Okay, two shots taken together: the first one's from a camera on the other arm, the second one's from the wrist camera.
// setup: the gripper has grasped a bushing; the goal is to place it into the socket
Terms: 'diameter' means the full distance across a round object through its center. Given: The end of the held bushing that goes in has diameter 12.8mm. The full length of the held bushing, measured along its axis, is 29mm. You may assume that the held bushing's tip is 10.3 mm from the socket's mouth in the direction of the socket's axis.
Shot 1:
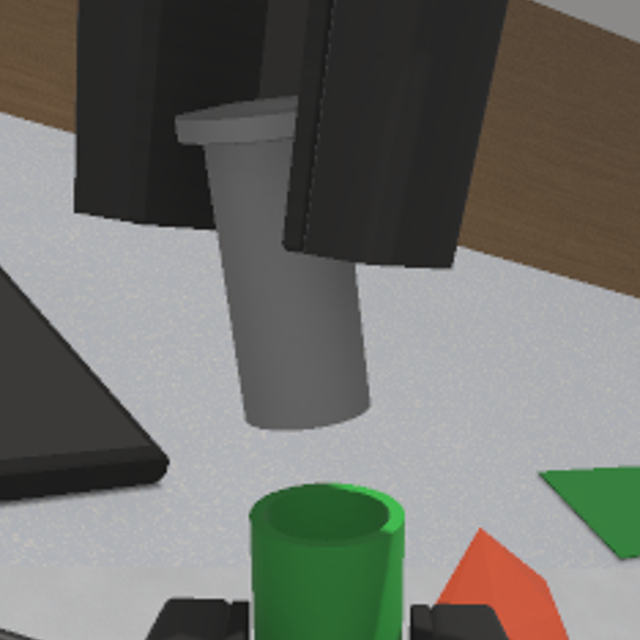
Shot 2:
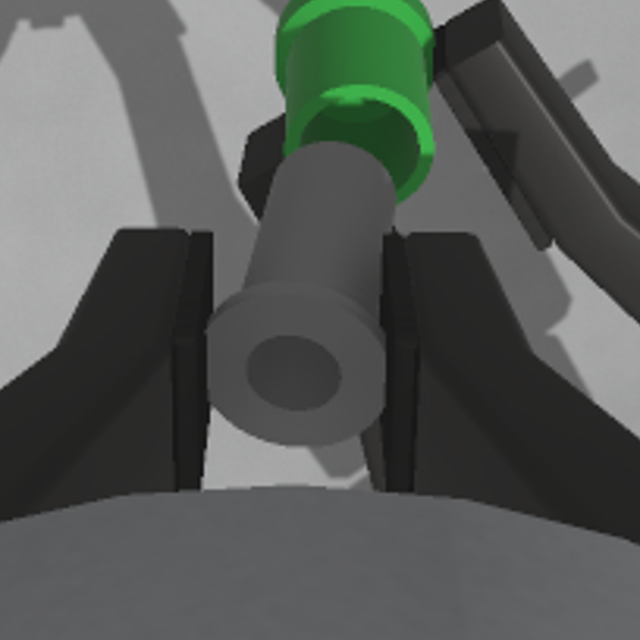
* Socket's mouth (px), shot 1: (327, 513)
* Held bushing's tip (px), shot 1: (307, 410)
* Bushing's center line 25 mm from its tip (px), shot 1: (273, 152)
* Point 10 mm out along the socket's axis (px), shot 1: (326, 422)
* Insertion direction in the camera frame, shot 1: [-0.02, 0.87, 0.50]
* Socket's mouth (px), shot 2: (359, 151)
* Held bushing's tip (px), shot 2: (333, 195)
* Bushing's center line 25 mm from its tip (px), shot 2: (299, 345)
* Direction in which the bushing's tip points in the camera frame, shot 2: [0.12, -0.61, 0.79]
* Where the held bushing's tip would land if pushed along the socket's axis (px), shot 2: (332, 143)
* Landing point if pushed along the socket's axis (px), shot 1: (309, 504)

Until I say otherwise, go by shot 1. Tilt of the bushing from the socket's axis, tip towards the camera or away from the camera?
Towards

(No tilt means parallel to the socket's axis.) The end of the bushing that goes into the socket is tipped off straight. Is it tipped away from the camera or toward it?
toward

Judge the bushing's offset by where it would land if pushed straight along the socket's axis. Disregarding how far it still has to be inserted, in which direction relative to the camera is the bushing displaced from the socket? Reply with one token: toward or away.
away

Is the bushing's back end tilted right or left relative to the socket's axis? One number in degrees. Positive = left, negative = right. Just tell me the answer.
6

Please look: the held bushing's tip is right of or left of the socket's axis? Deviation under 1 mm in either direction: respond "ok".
Left

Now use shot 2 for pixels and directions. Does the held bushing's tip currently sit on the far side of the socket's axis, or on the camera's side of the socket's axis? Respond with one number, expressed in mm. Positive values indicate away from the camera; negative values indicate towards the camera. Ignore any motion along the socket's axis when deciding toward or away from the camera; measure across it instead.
-1.0

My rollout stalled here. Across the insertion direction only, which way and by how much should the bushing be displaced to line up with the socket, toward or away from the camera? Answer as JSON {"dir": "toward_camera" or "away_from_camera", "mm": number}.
{"dir": "away_from_camera", "mm": 1.0}
